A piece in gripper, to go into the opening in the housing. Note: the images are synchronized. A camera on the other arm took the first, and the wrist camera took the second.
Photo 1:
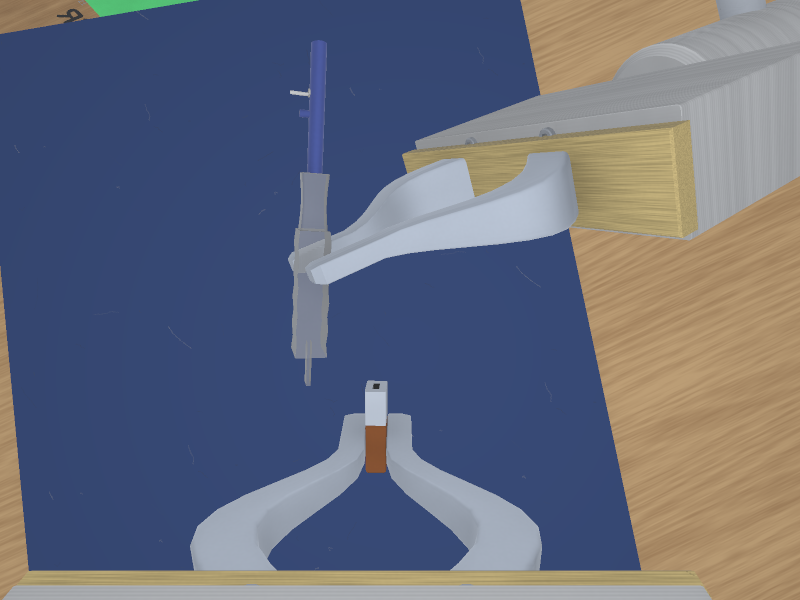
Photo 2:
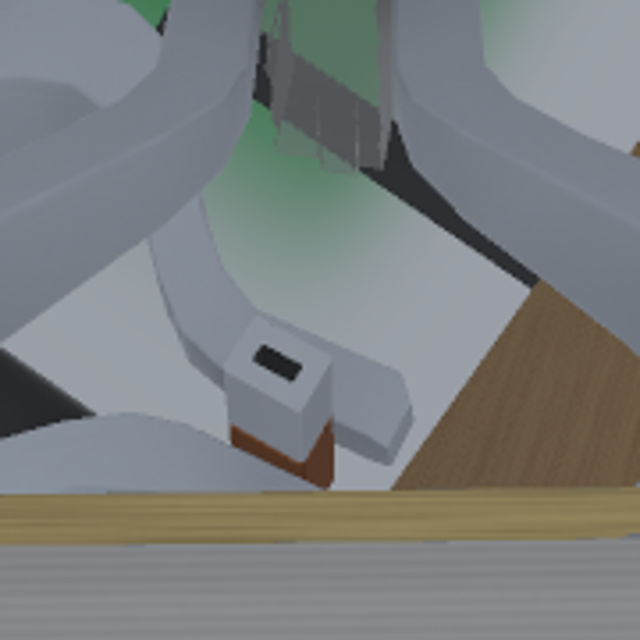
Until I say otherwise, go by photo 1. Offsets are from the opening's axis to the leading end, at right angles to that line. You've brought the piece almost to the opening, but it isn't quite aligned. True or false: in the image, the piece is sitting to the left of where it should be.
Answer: True

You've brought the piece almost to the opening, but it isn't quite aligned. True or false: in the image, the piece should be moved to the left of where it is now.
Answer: False

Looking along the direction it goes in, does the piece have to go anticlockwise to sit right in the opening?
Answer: No

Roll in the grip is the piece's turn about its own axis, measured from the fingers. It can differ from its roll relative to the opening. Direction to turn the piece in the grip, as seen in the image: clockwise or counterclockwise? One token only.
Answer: counterclockwise

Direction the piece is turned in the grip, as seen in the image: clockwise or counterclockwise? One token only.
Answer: clockwise

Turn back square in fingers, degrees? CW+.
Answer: -9°

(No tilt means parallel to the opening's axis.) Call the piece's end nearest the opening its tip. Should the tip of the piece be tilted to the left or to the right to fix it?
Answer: The tip should be tilted to the right.

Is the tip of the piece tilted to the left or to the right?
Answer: The tip is tilted to the left.

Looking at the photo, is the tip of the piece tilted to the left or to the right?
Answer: To the left.

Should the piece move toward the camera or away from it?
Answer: away

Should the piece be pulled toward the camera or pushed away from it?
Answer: pushed
